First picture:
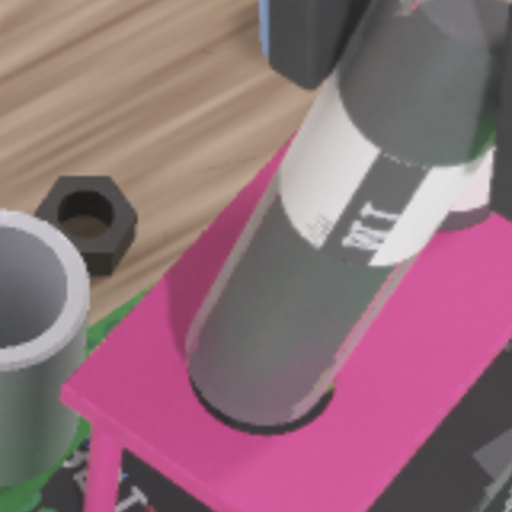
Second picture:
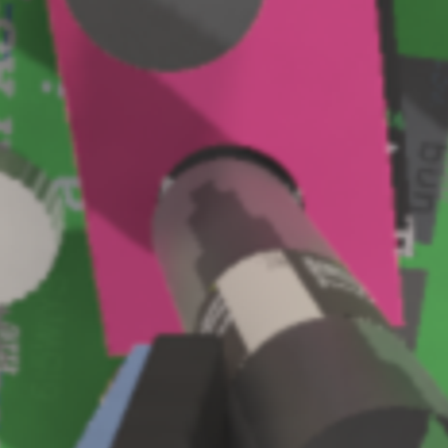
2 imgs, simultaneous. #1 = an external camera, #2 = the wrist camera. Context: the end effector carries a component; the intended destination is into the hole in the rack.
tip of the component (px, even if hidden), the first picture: (255, 360)
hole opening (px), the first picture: (262, 369)
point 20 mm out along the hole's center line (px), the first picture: (276, 300)
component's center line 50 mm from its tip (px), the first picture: (356, 197)
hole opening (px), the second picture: (230, 214)
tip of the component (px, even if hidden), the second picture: (225, 229)
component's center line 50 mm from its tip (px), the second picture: (283, 333)
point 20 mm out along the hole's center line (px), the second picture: (227, 259)
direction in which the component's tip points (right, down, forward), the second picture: [-0.27, -0.33, 0.91]
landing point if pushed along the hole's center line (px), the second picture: (225, 222)
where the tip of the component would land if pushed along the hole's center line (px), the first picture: (253, 371)
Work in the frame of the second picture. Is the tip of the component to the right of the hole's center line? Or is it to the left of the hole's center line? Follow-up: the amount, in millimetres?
left, 0.7 mm
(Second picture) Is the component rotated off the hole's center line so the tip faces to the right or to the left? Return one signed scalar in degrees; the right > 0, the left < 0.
-9
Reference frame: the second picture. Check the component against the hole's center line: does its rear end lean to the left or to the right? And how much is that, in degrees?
right, 9°
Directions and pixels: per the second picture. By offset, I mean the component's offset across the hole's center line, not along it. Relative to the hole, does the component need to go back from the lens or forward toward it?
Forward toward the lens, 1.2 mm.
